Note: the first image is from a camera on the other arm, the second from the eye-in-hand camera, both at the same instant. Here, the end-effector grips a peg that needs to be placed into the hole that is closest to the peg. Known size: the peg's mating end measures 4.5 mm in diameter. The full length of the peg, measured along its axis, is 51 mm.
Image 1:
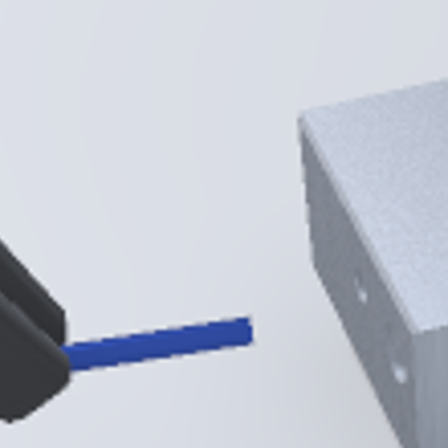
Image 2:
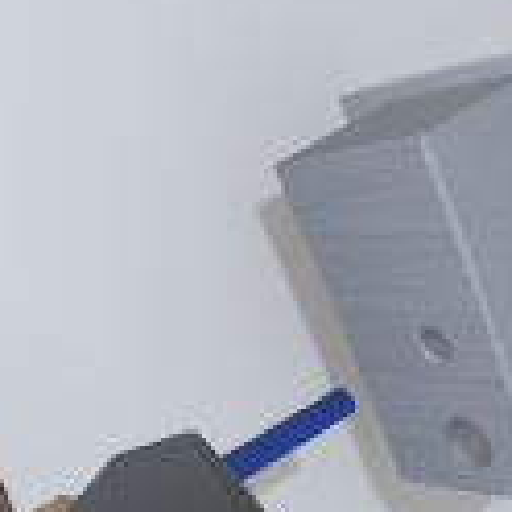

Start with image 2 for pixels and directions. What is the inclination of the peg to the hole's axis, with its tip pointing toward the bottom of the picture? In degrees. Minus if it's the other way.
6
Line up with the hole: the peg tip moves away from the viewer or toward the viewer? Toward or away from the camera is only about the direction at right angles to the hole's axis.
Toward
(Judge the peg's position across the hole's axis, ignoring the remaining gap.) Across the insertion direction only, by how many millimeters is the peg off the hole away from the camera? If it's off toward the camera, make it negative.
+3.5 mm
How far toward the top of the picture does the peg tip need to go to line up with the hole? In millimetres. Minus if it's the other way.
-2.1
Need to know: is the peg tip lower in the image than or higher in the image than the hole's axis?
Higher
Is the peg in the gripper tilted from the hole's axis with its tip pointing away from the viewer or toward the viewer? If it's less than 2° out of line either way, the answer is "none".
Away
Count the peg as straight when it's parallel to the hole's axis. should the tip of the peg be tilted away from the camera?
no
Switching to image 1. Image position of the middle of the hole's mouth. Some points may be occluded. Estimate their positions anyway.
[359, 284]
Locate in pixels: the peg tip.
[251, 330]
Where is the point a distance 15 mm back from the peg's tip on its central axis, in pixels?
[155, 345]
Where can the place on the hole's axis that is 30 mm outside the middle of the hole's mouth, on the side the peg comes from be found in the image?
[174, 330]
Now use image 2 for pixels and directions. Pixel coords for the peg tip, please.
[344, 401]
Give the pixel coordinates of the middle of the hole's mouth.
[435, 345]
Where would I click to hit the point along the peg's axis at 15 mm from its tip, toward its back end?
[273, 444]
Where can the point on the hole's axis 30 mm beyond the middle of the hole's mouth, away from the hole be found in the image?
[310, 447]
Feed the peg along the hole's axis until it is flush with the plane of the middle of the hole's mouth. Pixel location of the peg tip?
[415, 344]
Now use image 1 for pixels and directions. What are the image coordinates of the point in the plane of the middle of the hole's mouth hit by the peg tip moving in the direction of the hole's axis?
[360, 302]
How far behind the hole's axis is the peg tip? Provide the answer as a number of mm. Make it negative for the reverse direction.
2.8
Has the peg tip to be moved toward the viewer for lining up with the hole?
Yes
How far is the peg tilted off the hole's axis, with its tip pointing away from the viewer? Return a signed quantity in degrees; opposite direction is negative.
-5
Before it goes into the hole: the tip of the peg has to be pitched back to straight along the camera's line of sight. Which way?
Away from the lens
